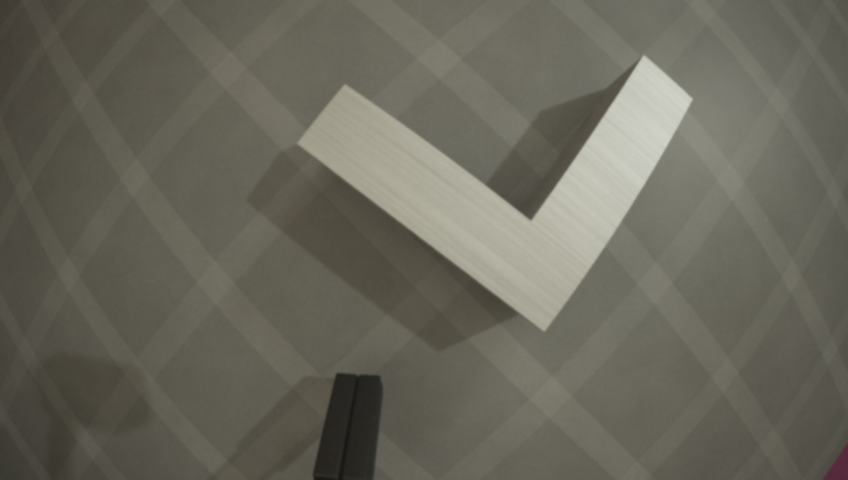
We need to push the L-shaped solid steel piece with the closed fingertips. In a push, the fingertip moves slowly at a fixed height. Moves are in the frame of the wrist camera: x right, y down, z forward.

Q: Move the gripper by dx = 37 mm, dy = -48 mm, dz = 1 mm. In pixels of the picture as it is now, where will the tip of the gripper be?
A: [481, 233]

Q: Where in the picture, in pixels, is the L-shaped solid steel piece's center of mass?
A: [515, 187]

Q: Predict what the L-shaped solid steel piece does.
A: It slides along with almost no turn.

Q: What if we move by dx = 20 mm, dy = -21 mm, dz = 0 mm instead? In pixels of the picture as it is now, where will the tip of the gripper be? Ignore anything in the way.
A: [425, 323]

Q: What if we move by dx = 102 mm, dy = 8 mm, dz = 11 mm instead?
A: [645, 384]

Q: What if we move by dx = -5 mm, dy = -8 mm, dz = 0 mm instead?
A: [344, 363]
